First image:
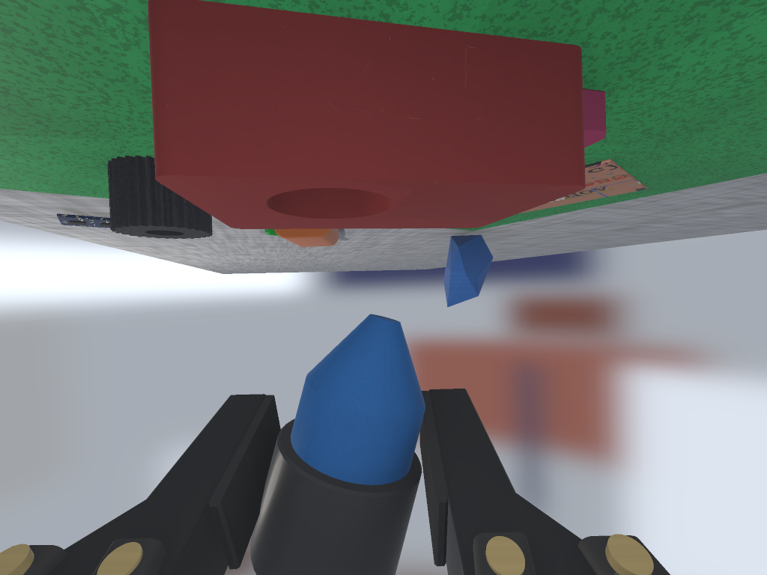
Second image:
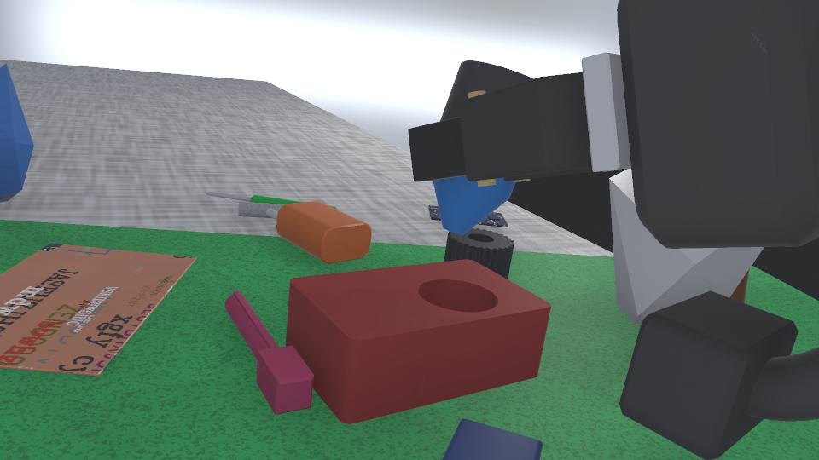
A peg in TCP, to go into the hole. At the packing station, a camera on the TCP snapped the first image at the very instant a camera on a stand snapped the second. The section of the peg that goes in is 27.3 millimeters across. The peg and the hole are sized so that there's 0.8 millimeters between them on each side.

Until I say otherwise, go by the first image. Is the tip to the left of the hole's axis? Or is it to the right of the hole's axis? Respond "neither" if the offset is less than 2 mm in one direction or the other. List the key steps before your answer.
Tip at (385, 318), hole at (331, 206)
Gap along the axis ≈ 26.3 mm
Pushed straight in, it lands at (380, 200)
Its miss has a component of 49.3 px right
Scale that way ≈ 4.39 px/mm
Offset = 49.3 / 4.39 = 11.2 mm
=> Right
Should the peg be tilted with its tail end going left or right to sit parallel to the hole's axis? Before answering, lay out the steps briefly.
Tip at (385, 318)
50 mm back along its center line: (328, 534)
If it were straight, that would be at (392, 538)
The difference has a component of 64.4 px left
At about 4.47 px/mm, that's 64.4 / 4.47 = 14.4 mm
Its tail end leans asin(14.4 / 50) = 17° that way, so its tip points right
=> Right
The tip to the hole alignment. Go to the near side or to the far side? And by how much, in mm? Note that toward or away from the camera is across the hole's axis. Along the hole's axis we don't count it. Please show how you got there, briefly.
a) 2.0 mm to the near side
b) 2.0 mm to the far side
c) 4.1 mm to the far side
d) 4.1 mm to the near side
The first image: tip at (385, 318), hole at (331, 206)
The second image: tip at (452, 231), hole at (457, 294)
Let g be the gap along the axis, d the offset away from the first image's camera, and s the offset to the right in the first image
s ≈ 11.2 mm
In the first image it looks 24.4 mm out along the axis: 0.97 g + 0.23 d - 0.02 s = 24.4
In the second image it looks -4.8 mm across the axis (right is positive): -0.72 d - 0.69 s = -4.8
Solving: g = 26.3 mm, d = -4.1 mm
=> c
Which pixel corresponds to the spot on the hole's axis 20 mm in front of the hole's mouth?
(335, 291)
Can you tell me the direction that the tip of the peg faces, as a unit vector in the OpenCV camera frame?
[0.25, -0.97, 0.01]
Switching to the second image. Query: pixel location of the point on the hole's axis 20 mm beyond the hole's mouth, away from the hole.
(465, 241)
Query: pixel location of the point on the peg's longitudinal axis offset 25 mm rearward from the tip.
(479, 159)
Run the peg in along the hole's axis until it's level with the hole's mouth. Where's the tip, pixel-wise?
(442, 304)
